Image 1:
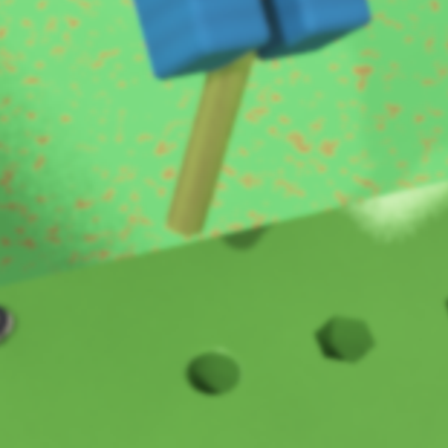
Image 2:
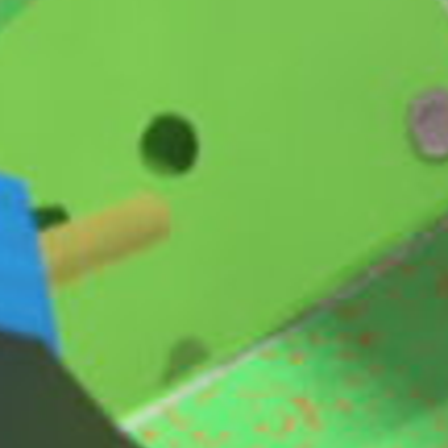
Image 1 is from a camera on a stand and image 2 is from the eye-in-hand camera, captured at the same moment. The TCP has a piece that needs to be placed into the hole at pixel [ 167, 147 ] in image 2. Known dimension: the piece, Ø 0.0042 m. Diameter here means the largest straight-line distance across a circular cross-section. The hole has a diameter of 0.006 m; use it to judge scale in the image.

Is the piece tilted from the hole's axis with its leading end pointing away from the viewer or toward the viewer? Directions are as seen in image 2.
toward

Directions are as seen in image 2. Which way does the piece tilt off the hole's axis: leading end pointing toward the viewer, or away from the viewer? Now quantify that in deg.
toward, 9°

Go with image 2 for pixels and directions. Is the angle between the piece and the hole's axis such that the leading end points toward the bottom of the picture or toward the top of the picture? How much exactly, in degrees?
up, 11°

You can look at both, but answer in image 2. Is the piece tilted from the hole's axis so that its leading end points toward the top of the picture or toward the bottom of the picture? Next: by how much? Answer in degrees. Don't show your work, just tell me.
up, 11°

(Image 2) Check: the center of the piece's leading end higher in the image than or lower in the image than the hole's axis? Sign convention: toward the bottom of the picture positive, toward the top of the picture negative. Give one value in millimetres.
6

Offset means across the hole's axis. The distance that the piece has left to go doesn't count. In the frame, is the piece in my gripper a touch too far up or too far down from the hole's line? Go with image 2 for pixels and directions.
down

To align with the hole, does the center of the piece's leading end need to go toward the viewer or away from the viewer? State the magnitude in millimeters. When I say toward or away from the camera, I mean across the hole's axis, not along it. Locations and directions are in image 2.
away, 5 mm

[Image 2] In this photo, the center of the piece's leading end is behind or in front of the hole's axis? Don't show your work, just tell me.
in front
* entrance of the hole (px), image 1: [213, 371]
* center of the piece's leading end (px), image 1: [184, 225]
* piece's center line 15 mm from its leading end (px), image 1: [216, 115]
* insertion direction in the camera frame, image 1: [-0.01, 0.56, 0.83]
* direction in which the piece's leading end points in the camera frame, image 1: [-0.22, 0.66, 0.72]
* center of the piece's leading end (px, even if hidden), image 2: [151, 218]
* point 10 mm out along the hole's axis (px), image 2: [121, 145]
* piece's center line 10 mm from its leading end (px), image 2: [76, 250]
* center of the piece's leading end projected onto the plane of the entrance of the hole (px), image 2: [220, 211]
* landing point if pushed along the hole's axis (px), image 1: [182, 320]

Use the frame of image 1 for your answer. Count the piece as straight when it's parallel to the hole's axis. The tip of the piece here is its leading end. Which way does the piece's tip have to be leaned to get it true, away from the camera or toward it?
Away

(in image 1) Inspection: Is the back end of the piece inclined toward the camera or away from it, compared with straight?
The back end is inclined 9° away from the camera.
